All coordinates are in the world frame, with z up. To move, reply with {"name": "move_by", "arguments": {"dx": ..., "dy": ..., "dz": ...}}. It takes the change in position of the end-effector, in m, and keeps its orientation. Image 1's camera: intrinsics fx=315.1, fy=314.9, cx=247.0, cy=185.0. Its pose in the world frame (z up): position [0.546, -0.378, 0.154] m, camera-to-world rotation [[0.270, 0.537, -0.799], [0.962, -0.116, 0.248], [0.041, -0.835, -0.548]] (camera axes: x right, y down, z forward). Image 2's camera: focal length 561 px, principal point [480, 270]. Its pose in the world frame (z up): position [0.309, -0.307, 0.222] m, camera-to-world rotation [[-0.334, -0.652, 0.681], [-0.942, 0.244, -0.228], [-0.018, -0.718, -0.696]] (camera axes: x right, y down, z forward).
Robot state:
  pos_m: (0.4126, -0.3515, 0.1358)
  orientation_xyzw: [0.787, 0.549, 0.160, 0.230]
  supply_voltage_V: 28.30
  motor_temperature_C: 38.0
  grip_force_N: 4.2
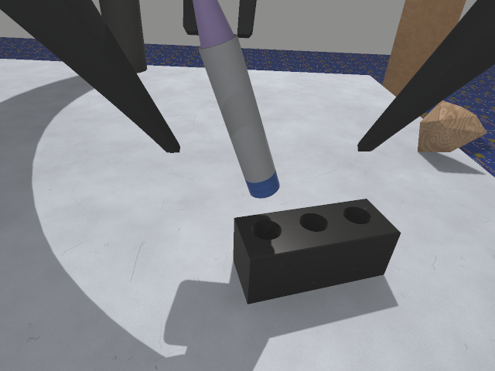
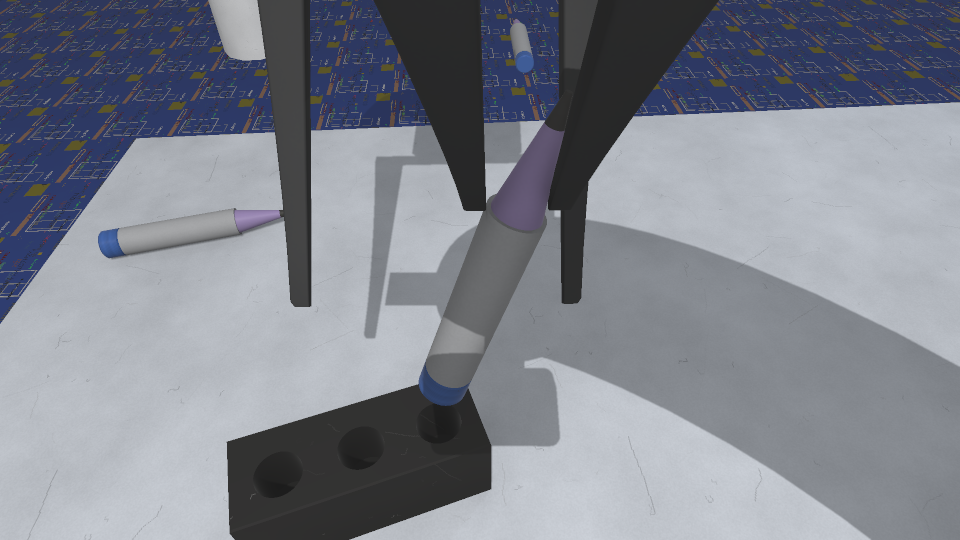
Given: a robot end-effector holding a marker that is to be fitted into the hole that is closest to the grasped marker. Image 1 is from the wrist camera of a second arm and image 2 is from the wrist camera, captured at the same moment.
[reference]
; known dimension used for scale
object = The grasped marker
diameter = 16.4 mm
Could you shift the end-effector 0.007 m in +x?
{"name": "move_by", "arguments": {"dx": 0.0070, "dy": 0.0000, "dz": 0.0000}}

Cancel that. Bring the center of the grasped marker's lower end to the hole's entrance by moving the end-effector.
{"name": "move_by", "arguments": {"dx": 0.0026, "dy": 0.0021, "dz": -0.0259}}
